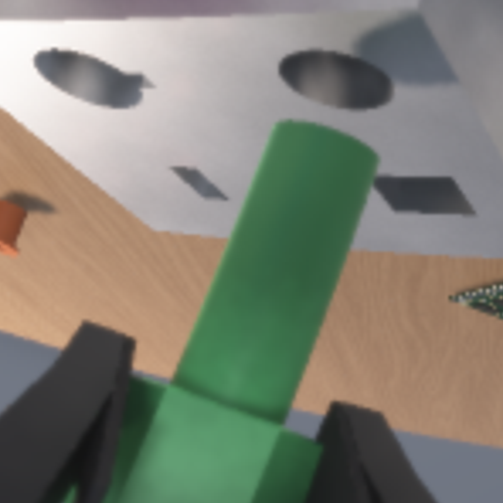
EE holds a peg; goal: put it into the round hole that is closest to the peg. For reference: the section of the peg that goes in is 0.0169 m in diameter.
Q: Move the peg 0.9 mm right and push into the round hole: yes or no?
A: No. That move goes the wrong way. Swing the peg's back end 5° right and 5° towards the camera, pivoting on its tip. Shift the peg 0.9 mm left. Then push it straight in.
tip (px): (326, 145)
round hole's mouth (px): (336, 81)
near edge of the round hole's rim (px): (343, 53)
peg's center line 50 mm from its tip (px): (202, 464)
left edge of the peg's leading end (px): (272, 127)
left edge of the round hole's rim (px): (278, 66)
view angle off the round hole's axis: 63°
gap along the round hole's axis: 11.0 mm
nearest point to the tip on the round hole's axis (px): (319, 144)
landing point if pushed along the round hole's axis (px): (342, 81)
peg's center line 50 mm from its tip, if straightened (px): (231, 473)
